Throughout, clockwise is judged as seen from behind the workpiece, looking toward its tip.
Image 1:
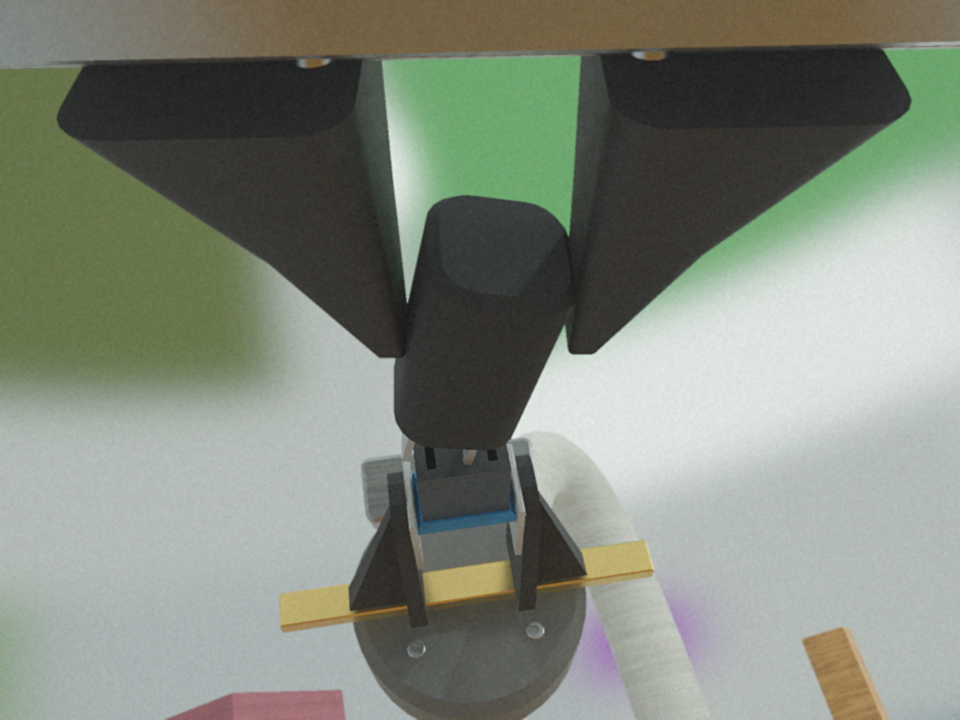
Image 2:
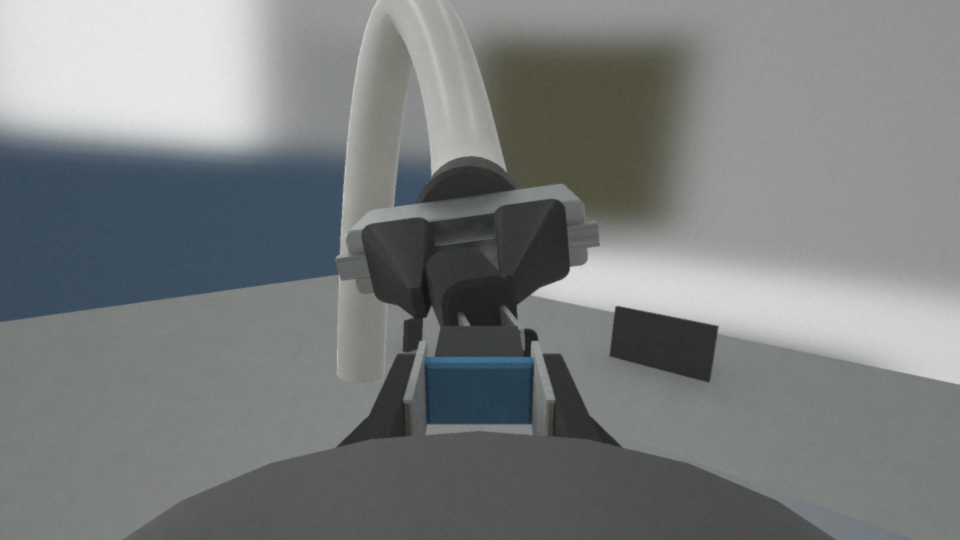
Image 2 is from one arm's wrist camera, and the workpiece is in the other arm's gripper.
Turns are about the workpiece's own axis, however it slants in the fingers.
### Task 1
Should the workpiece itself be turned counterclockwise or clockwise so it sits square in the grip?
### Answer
Clockwise
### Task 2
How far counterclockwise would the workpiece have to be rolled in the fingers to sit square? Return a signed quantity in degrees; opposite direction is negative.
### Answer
-3.5
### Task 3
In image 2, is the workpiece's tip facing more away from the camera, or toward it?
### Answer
Toward
